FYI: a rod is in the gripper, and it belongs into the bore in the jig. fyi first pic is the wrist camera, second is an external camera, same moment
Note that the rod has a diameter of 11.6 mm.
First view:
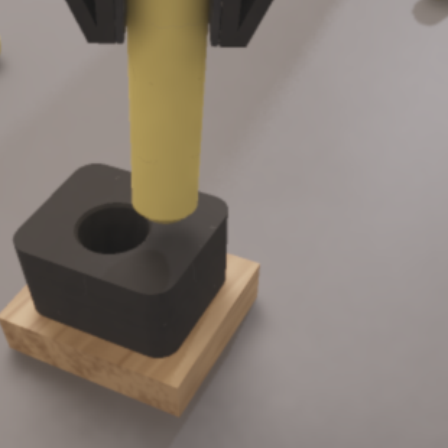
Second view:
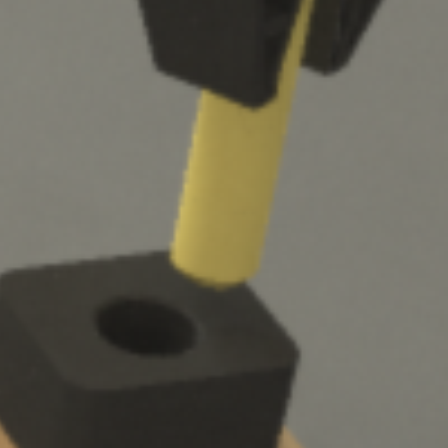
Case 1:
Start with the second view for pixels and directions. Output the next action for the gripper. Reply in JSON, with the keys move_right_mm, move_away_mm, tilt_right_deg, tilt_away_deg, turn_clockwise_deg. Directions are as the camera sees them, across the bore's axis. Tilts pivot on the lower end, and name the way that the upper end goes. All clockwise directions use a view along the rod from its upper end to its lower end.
{"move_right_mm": -6.9, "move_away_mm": -7.7, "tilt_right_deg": 1, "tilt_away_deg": -6, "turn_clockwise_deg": 0}
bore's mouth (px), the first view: (113, 227)
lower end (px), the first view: (164, 210)
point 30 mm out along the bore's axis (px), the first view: (85, 55)
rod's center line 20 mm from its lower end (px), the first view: (166, 91)
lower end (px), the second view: (212, 274)
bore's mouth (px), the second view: (147, 325)
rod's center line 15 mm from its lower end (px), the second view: (232, 169)
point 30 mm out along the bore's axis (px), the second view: (190, 125)
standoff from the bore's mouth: 4.7 mm
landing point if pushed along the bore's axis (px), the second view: (205, 304)
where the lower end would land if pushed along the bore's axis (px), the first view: (166, 232)
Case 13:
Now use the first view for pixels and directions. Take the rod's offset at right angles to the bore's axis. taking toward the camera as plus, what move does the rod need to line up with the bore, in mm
-3.2 mm
